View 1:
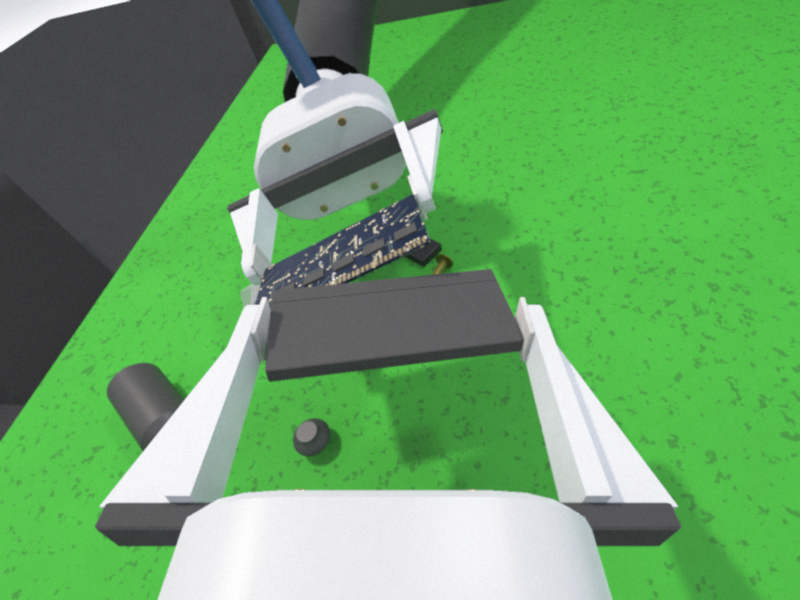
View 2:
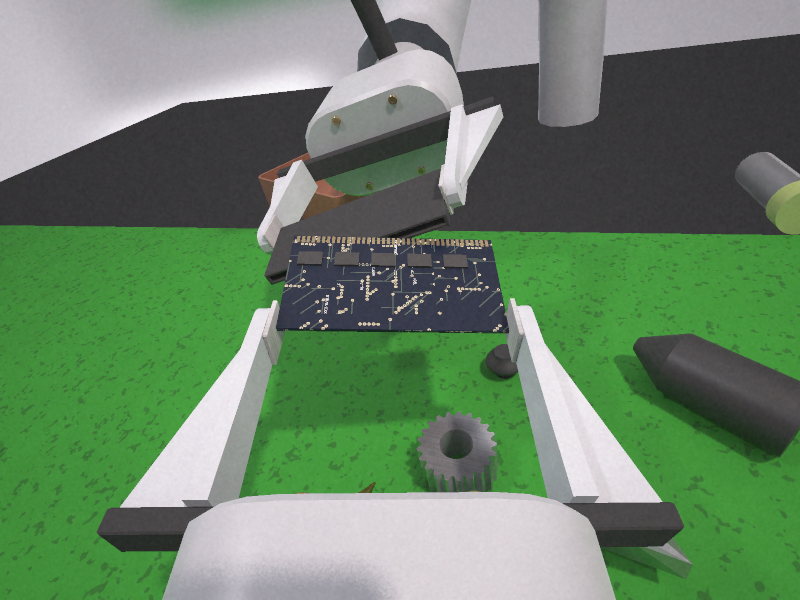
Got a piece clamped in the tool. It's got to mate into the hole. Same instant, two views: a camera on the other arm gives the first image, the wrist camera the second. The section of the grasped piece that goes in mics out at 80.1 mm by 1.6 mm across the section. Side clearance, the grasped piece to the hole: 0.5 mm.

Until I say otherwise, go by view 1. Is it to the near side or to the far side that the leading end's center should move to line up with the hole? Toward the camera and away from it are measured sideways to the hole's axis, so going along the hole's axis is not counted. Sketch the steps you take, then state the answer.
View 1: leading end at [336, 287], hole at [385, 284]
View 2: leading end at [393, 238], hole at [352, 252]
Let g be the gap along the axis, d the offset away from view 1's camera, and s the offset to the right in view 1
s ≈ -18.8 mm
In view 1 it looks 2.4 mm out along the axis: 0.66 g - 0.75 d - 0.06 s = 2.4
In view 2 it looks -7.6 mm out along the axis: 0.61 g + 0.68 d + 0.41 s = -7.6
Solving: g = 1.0 mm, d = -0.8 mm
So: far side
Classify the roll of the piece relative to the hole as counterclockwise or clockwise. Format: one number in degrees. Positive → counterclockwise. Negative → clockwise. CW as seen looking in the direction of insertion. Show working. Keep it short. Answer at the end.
Across its leading end, its midline runs from [253, 327] to [426, 244]
Matched to the hole, that would run from [234, 294] to [434, 279]
So it's rolled about 25° clockwise
So: -25
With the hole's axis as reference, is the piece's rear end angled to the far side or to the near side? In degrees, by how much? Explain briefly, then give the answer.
Leading end at [336, 287]
30 mm back along its center line: [337, 249]
If it were straight, that would be at [333, 241]
The difference has a component of 7.8 px to the far side
At about 1.88 px/mm, that's 7.8 / 1.88 = 4.1 mm
Its rear end leans asin(4.1 / 30) = 8° that way, so its leading end points to the near side
So: far side, 8°
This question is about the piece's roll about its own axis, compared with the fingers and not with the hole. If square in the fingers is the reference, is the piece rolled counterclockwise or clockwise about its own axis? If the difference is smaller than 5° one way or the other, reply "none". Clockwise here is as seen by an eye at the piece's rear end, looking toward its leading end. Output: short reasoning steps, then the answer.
Across its leading end, its midline runs from [253, 327] to [426, 244]
Square in the fingers, that would run from [249, 323] to [428, 248]
So it's rolled about 3° clockwise
So: none
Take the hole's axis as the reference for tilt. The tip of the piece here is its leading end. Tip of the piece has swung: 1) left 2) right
1
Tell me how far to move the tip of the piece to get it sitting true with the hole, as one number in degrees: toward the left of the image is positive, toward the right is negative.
-2°
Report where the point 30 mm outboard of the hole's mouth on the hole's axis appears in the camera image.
[376, 239]
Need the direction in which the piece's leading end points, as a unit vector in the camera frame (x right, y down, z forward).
[0.11, 0.58, -0.81]
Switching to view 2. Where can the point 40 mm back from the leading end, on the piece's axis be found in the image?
[394, 317]
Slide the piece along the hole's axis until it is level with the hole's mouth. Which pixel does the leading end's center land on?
[393, 237]
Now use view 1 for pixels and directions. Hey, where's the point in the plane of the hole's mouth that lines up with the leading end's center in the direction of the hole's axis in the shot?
[336, 289]
